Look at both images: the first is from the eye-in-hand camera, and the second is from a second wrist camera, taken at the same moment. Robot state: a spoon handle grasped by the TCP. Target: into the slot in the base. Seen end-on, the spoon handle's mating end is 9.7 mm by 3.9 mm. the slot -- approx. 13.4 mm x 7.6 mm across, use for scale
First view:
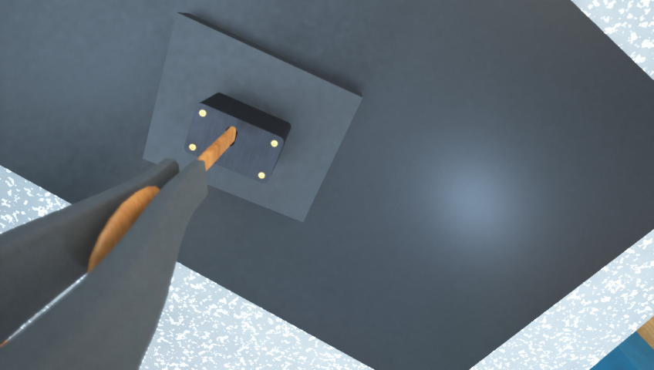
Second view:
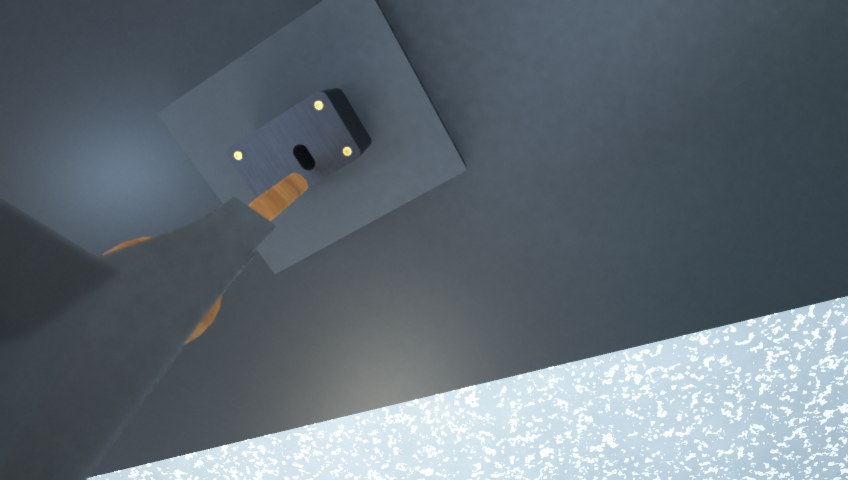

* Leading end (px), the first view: (233, 132)
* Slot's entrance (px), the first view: (230, 136)
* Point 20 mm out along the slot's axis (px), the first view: (220, 146)
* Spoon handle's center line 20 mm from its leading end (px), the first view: (223, 142)
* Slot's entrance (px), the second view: (304, 157)
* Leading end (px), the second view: (301, 179)
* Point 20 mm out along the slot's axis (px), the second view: (291, 165)
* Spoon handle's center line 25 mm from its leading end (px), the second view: (284, 192)
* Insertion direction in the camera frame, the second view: [0.04, -0.35, 0.94]
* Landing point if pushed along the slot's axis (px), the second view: (308, 174)
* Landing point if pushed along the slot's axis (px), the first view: (238, 127)
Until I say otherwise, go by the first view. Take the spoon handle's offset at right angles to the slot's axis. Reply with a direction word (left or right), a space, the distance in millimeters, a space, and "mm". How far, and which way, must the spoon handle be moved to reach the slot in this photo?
left 6 mm
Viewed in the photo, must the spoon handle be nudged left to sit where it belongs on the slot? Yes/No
Yes
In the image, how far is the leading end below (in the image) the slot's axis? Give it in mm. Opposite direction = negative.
-6
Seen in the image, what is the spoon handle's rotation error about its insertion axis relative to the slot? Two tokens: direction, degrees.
anticlockwise 11
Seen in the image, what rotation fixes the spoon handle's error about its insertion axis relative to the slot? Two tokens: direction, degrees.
clockwise 11
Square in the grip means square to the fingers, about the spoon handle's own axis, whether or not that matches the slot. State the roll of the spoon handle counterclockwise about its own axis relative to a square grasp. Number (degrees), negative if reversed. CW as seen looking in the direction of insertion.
-11
